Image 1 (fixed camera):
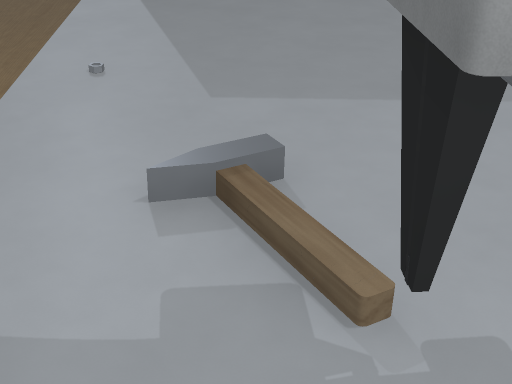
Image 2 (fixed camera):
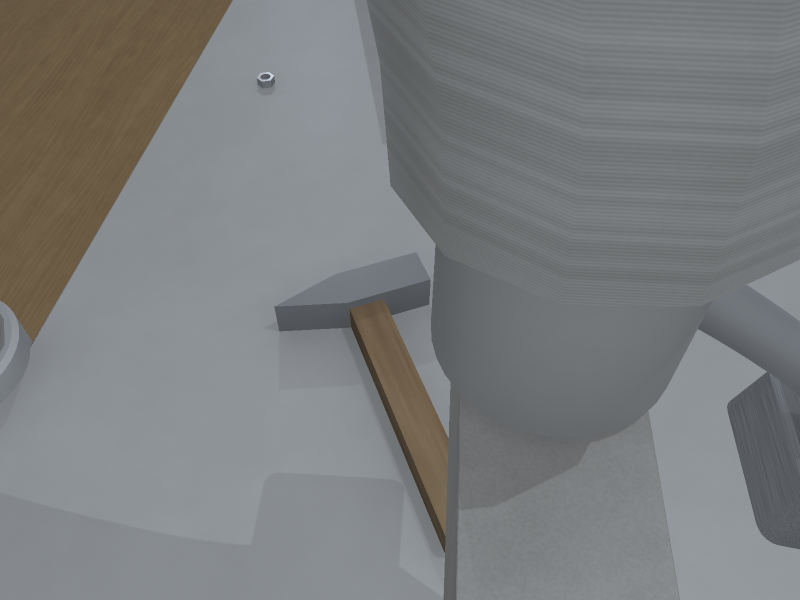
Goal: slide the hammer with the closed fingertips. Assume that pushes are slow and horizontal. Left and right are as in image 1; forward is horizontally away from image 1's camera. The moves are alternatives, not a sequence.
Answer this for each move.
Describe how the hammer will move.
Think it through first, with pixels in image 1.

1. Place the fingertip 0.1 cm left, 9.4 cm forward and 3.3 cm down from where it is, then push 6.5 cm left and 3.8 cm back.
Center of mass: [232, 172]
Path: [373, 233] to [261, 269]
Looking along the push, its line passes 10.7 cm left of the center of mass.
Pushing on the left turns it clockwise.
Answer: It slides, and turns clockwise by about 25° (seen from above).

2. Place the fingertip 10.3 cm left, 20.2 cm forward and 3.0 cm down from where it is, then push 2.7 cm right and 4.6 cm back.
Center of mass: [232, 172]
Path: [206, 145] to [243, 176]
The line of the push goes through the center of mass.
That leaves almost no lever to turn it.
Answer: It slides along with almost no turn.

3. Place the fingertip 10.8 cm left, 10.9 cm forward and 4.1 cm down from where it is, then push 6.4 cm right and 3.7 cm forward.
Center of mass: [232, 172]
Path: [188, 228] to [293, 200]
Looking along the push, its line passes 4.1 cm right of the center of mass.
Pushing on the right turns it counterclockwise.
Answer: It slides, and turns counterclockwise by about 45° (seen from above).

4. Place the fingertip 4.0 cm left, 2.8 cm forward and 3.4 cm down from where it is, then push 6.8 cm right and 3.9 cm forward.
Center of mass: [232, 172]
Path: [313, 303] to [433, 261]
Looking along the push, its line passes 14.5 cm right of the center of mass.
Pushing on the right turns it counterclockwise.
Answer: It slides, and turns counterclockwise by about 25° (seen from above).

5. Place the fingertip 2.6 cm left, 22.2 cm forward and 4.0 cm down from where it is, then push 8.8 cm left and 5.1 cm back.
Center of mass: [232, 172]
Path: [312, 149] to [186, 178]
Looking along the push, its line passes 1.6 cm right of the center of mass.
Pushing on the right turns it counterclockwise.
Answer: It slides, and turns counterclockwise by about 25° (seen from above).

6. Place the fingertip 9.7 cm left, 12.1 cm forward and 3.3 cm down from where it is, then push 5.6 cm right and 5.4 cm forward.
Center of mass: [232, 172]
Path: [208, 206] to [296, 168]
Looking along the push, its line passes 2.6 cm right of the center of mass.
Pushing on the right turns it counterclockwise.
Answer: It slides, and turns counterclockwise by about 65° (seen from above).
